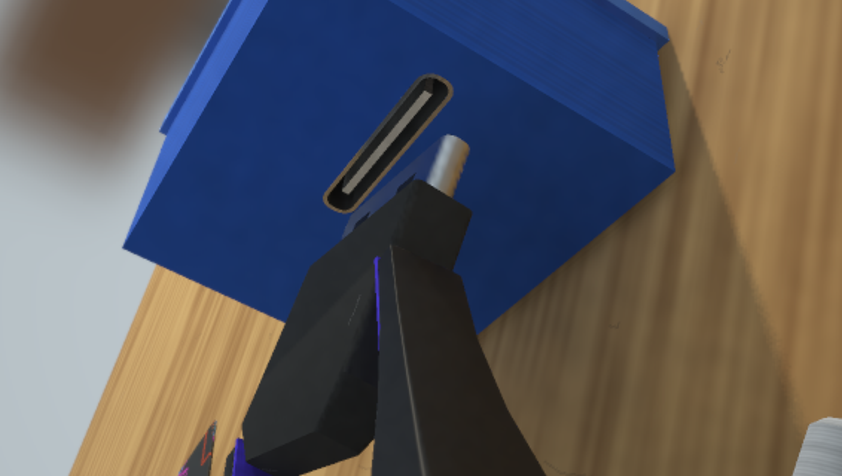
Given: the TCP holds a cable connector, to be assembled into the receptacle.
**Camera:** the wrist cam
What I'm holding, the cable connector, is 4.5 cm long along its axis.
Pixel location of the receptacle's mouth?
(383, 148)
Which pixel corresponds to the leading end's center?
(405, 185)
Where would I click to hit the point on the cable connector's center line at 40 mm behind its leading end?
(311, 424)
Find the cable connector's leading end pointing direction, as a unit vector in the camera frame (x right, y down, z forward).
[0.34, -0.83, 0.44]
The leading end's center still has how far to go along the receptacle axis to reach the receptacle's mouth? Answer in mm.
12.6 mm
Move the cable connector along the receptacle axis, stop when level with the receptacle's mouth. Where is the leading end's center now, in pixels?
(412, 132)
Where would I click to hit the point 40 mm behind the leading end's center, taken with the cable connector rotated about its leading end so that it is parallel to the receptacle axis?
(376, 407)
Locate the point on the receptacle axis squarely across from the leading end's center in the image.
(375, 202)
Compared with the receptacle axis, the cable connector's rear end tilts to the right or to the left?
Left
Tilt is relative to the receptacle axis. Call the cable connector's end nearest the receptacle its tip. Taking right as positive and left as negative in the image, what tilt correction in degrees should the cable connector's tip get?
-11°
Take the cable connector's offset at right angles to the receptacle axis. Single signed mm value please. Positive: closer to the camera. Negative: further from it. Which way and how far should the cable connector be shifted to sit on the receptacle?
-4.2
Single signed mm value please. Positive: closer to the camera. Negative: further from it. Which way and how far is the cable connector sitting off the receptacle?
4.2
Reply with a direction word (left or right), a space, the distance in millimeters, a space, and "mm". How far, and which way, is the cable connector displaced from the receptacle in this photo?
right 4.1 mm
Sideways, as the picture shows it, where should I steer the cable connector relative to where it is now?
Further left
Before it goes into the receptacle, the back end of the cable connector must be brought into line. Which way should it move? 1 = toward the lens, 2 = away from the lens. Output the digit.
1
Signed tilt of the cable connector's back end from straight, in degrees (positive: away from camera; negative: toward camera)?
+13°
